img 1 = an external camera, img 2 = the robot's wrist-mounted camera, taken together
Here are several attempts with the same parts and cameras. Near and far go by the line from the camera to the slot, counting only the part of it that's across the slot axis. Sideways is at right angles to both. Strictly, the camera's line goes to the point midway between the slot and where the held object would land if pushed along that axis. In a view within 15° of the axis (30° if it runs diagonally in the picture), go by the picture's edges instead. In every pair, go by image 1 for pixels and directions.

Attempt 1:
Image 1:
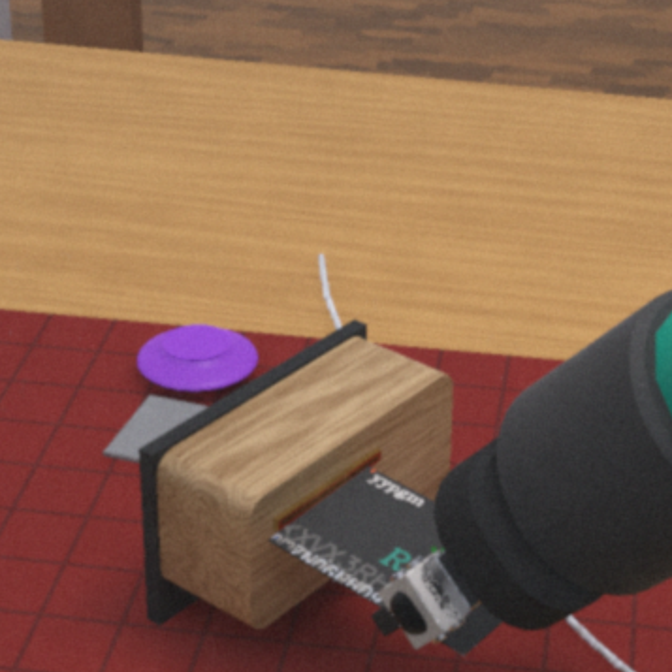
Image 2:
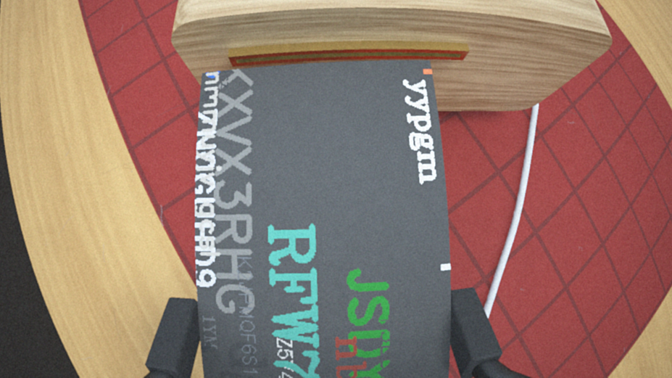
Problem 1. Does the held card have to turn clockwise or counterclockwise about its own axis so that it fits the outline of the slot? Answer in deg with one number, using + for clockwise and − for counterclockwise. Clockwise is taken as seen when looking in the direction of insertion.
3

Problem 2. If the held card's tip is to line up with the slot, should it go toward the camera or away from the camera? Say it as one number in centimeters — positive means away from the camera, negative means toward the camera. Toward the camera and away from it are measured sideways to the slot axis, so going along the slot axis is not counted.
0.68

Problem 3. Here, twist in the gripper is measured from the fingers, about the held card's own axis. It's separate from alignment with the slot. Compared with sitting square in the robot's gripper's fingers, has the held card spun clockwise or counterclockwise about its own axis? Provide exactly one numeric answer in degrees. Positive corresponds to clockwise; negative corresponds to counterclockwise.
-3
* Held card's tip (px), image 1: [319, 502]
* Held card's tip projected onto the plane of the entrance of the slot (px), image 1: [315, 500]

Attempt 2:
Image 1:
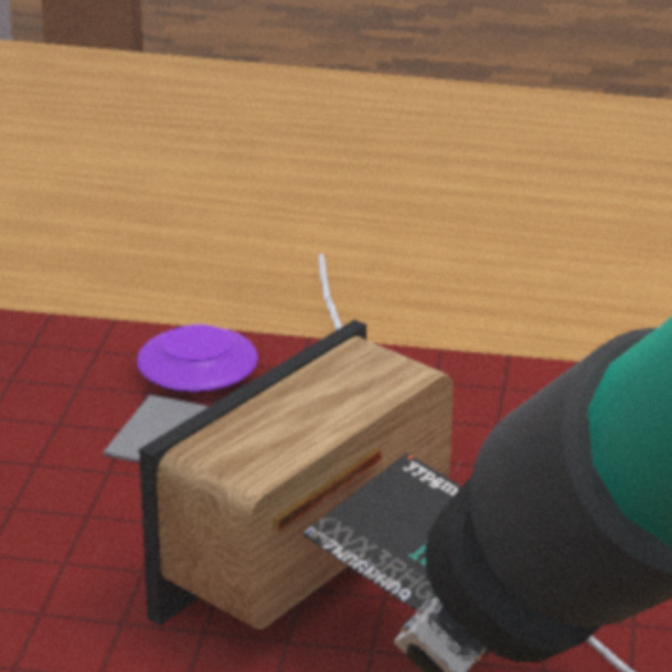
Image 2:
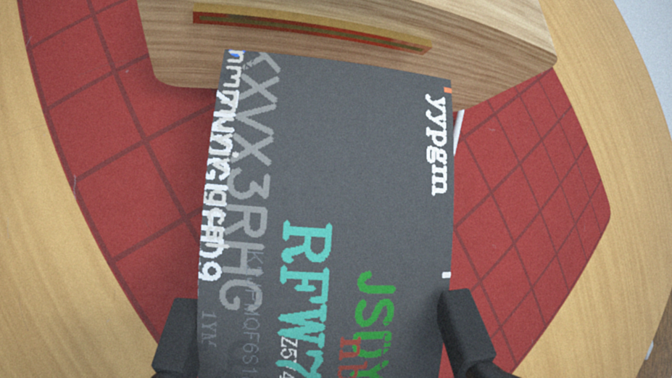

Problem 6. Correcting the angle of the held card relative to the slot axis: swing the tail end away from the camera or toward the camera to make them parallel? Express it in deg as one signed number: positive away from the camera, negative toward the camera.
2

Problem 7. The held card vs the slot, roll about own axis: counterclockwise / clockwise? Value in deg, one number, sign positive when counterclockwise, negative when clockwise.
10

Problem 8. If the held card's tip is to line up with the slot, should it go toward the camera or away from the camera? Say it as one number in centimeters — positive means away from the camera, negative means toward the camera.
-0.49

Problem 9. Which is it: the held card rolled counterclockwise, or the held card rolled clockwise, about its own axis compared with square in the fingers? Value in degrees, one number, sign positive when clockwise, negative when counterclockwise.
9
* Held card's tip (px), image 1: [355, 492]
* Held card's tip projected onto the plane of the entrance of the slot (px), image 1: [340, 485]

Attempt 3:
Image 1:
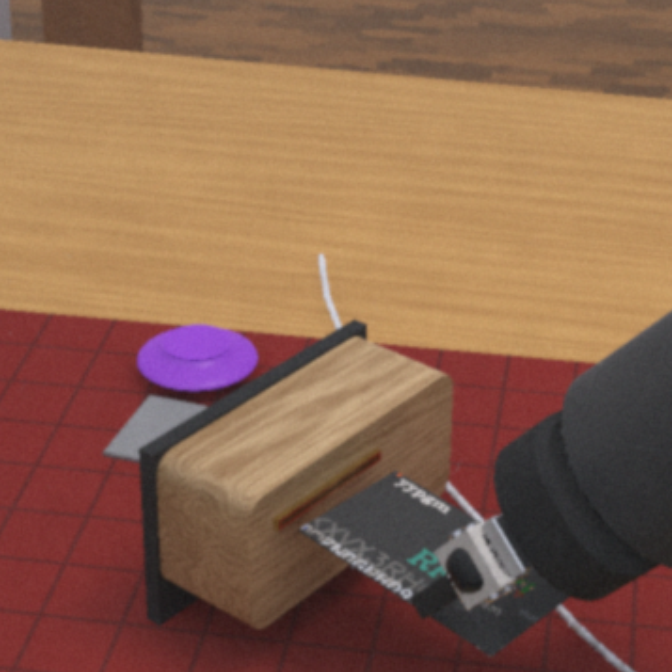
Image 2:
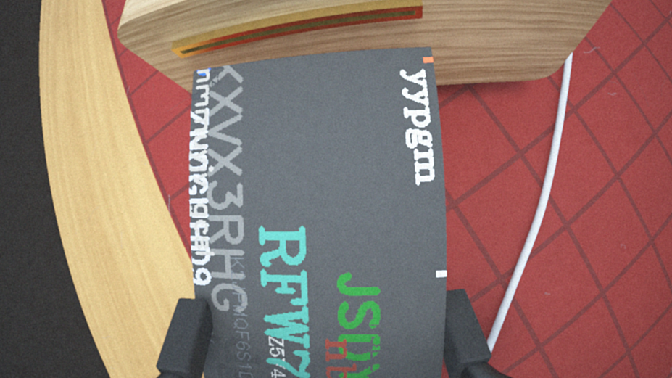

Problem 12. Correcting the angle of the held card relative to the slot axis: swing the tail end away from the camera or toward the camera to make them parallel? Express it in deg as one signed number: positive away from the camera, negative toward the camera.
-3

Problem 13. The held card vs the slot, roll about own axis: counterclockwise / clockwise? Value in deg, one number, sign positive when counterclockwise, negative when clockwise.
-3

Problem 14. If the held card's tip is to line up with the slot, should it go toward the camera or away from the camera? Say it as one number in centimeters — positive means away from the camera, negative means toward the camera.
-0.46

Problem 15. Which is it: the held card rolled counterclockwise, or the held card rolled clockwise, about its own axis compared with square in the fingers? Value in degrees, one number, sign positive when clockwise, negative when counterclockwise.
-10
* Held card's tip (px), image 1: [347, 499]
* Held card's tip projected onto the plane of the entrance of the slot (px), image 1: [336, 494]

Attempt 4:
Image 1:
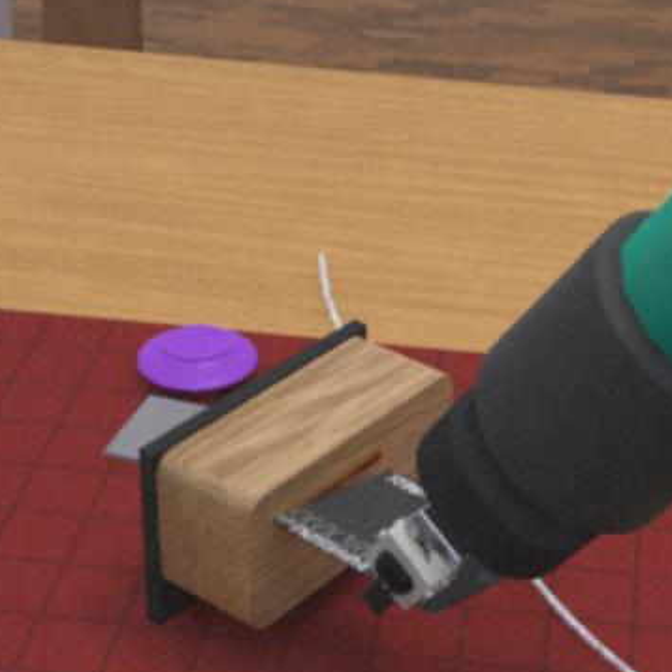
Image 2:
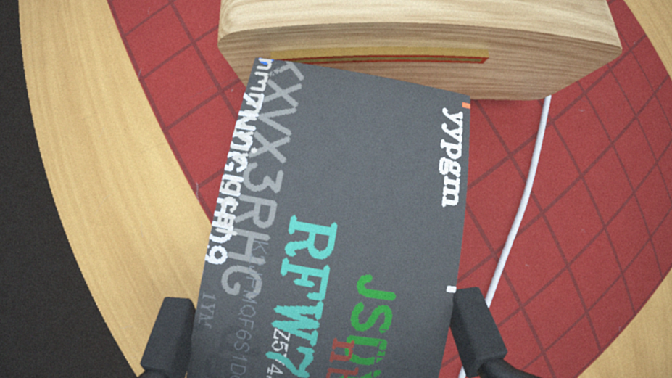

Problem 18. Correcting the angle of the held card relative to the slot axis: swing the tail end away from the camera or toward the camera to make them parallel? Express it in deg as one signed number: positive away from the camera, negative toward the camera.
14

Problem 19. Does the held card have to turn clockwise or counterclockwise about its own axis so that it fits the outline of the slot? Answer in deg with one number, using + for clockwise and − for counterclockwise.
-2

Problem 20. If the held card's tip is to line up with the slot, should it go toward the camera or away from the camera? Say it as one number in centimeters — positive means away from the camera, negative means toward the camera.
0.69

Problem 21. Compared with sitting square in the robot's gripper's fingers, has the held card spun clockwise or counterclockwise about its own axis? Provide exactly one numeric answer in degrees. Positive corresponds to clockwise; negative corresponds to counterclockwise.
1
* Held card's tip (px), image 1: [333, 494]
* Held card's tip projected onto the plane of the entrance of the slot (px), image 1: [320, 488]

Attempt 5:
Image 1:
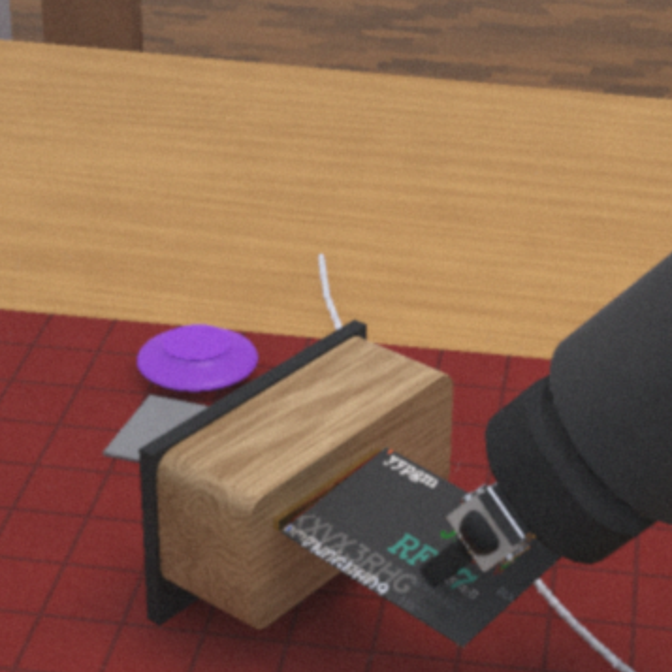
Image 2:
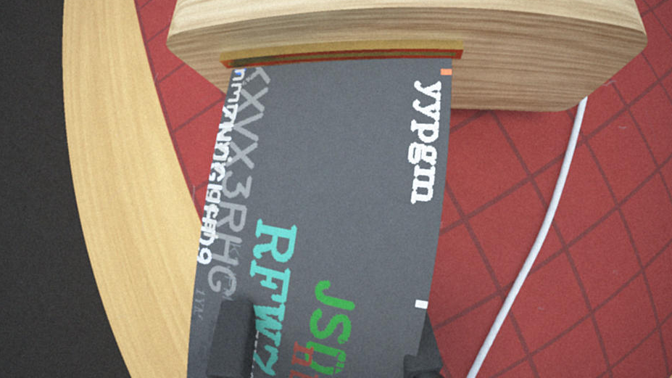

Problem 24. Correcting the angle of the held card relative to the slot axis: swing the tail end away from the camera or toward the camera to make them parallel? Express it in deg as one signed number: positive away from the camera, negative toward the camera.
4

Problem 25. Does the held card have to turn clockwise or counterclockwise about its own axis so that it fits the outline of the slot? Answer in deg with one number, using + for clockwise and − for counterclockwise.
12

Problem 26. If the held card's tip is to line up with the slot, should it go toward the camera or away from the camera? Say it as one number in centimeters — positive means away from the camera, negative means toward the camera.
0.24

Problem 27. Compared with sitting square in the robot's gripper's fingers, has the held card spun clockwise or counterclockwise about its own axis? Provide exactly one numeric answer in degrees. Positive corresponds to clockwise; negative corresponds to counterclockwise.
-25
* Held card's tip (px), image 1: [334, 488]
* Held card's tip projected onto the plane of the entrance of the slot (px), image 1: [329, 486]
